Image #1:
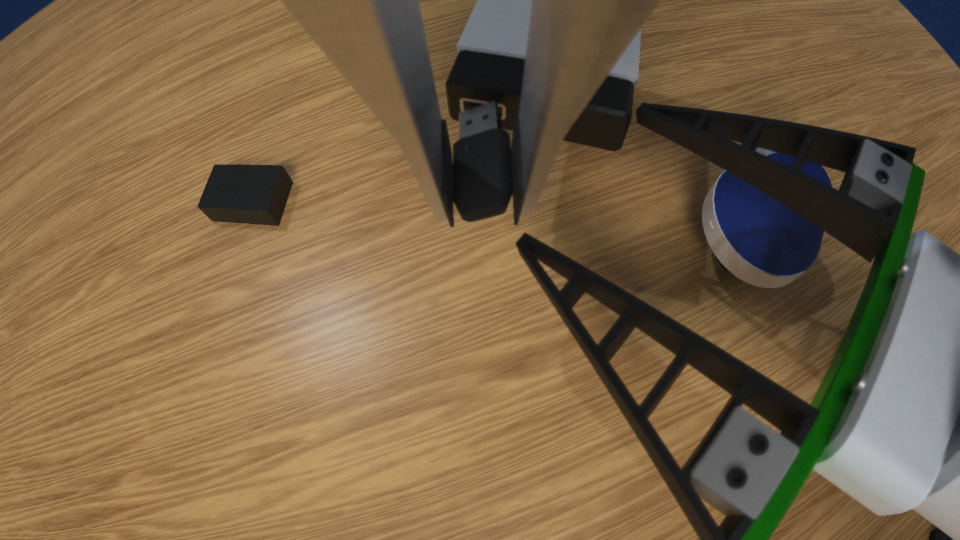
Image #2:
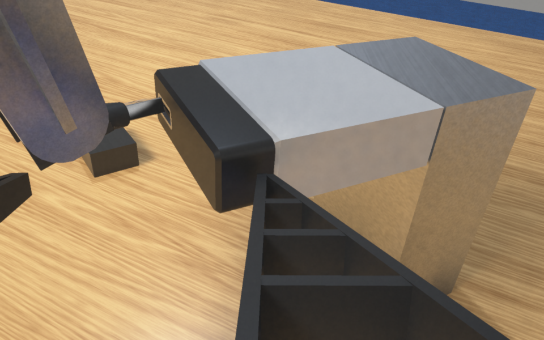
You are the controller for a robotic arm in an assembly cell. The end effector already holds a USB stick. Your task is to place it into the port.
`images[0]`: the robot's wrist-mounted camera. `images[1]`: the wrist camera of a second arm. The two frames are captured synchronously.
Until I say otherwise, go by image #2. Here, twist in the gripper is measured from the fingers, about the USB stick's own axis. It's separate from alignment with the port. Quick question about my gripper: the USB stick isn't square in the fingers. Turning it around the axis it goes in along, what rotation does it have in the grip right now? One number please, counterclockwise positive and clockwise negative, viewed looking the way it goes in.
23°
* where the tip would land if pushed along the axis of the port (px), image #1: (482, 103)

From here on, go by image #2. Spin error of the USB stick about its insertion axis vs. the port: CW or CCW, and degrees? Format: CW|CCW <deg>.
CCW 23
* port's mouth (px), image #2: (164, 110)
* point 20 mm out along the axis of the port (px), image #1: (465, 158)
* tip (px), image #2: (154, 105)

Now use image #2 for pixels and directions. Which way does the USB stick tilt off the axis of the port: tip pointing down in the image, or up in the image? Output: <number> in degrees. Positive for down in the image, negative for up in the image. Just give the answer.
-5

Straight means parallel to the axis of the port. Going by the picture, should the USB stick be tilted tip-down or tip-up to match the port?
tip-down
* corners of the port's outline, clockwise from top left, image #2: (158, 95), (170, 112), (171, 126), (160, 109)

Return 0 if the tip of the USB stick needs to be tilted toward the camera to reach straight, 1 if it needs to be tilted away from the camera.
0

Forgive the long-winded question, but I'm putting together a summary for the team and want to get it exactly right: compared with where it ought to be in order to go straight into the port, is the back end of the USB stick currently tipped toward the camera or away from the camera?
Toward
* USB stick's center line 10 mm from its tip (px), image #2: (124, 112)
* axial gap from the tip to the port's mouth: 3 mm
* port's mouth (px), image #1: (482, 108)
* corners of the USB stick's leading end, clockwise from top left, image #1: (458, 112), (495, 100), (501, 109), (465, 121)

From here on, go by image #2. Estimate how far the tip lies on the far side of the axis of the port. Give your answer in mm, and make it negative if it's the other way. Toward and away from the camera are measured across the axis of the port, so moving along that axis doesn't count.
-1

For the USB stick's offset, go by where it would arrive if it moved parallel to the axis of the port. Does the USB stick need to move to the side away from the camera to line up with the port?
Yes
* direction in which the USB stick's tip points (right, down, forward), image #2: [0.73, -0.31, 0.61]
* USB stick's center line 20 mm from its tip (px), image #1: (481, 162)
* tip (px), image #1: (479, 110)
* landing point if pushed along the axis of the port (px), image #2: (164, 103)
